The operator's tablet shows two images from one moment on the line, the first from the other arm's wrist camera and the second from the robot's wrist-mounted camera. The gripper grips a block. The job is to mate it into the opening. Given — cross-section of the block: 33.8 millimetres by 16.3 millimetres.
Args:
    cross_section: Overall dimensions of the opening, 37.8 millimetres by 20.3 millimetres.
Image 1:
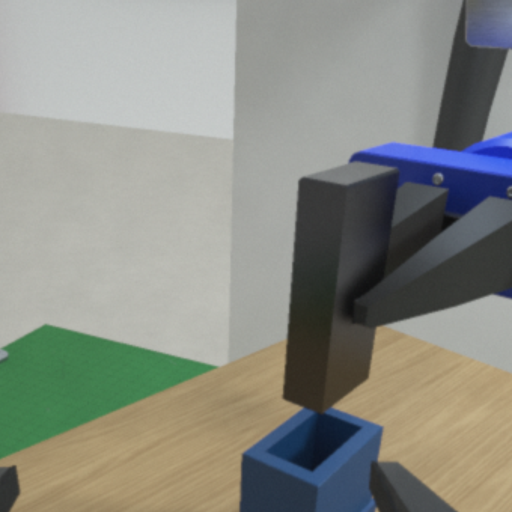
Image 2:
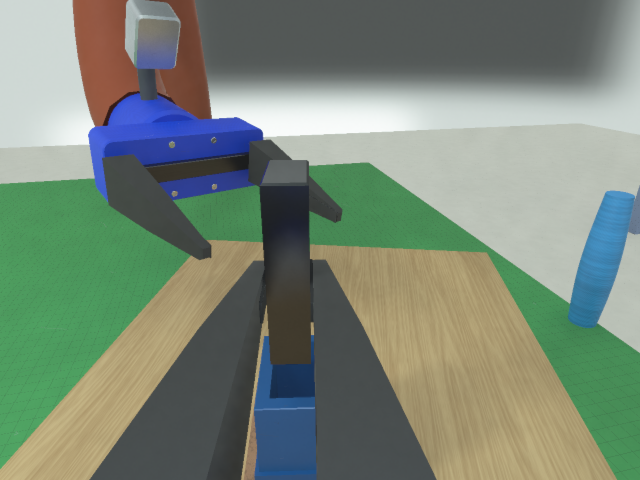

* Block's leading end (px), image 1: (326, 390)
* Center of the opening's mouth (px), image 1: (315, 439)
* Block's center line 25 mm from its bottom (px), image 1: (333, 326)
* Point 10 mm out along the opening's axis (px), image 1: (317, 416)
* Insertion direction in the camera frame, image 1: [-0.03, 0.84, 0.54]
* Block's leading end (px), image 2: (292, 339)
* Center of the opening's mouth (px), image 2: (294, 367)
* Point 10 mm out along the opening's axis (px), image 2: (293, 350)
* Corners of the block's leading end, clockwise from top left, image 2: (278, 318), (309, 318), (309, 364), (272, 364)
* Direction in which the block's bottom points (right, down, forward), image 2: [0.00, 0.91, 0.41]
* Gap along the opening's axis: 19 mm
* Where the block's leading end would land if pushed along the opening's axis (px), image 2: (293, 373)
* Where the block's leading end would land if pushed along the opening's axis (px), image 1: (321, 434)
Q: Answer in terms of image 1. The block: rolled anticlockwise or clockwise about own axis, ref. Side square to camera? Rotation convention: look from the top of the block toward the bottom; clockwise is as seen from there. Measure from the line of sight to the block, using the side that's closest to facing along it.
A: Clockwise
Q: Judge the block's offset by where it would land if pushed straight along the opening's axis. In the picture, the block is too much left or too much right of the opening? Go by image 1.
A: Too much right
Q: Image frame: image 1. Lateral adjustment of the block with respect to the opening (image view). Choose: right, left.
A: Left
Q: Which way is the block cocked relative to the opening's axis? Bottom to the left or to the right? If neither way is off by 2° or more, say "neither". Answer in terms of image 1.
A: neither
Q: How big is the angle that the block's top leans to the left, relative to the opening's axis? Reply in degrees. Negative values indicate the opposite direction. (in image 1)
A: 0
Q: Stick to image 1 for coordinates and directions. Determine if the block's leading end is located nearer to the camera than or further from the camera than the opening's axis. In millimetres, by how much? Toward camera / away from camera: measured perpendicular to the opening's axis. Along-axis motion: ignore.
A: 4 mm further
